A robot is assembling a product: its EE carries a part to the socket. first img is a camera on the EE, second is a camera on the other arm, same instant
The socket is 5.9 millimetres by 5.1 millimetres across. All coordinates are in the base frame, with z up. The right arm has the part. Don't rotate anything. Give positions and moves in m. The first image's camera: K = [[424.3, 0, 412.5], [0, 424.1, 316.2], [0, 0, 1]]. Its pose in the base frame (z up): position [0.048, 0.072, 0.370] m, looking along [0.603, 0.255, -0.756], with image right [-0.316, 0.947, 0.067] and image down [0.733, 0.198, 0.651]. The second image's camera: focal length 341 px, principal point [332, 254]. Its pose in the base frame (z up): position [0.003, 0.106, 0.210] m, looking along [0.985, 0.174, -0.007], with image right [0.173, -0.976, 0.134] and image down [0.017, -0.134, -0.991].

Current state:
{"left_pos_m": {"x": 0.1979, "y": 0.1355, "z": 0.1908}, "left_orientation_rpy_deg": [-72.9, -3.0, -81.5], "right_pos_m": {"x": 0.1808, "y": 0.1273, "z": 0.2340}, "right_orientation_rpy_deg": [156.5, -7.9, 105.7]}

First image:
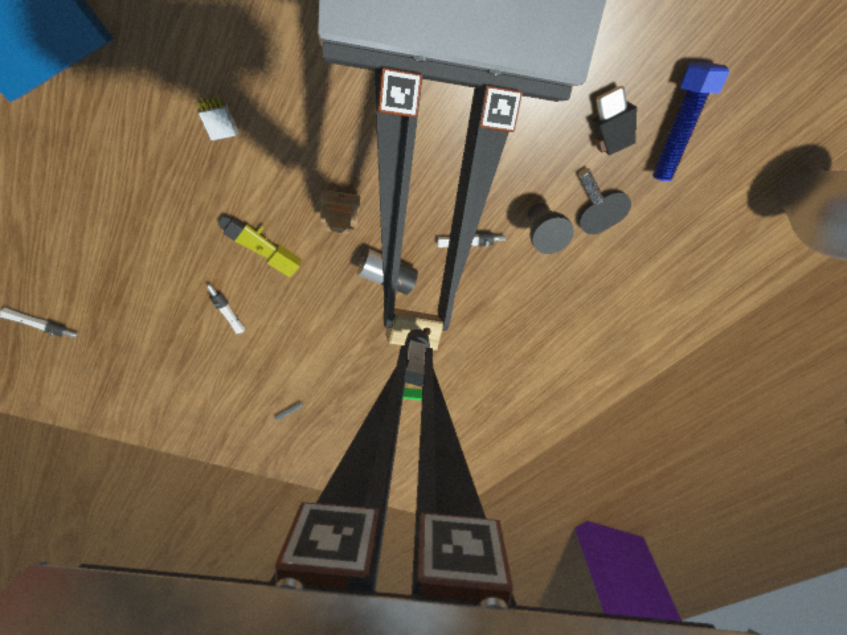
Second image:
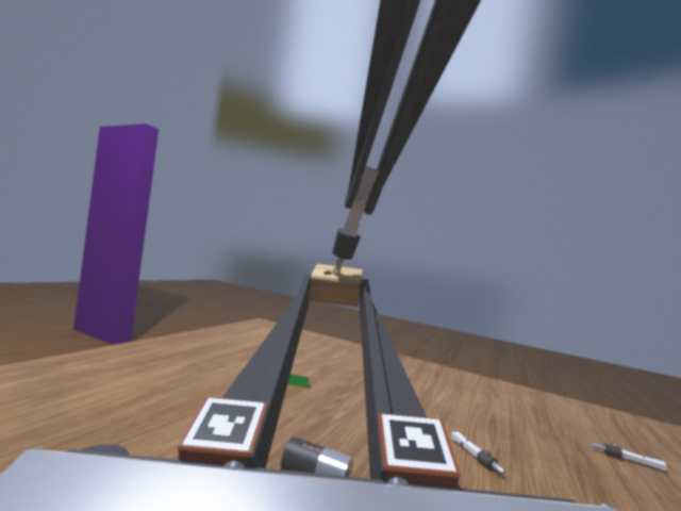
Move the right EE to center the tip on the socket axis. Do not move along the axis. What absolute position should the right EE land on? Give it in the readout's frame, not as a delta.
{"x": 0.1803, "y": 0.1319, "z": 0.2338}
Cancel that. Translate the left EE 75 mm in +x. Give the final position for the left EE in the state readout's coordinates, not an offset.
{"x": 0.2729, "y": 0.1355, "z": 0.1908}
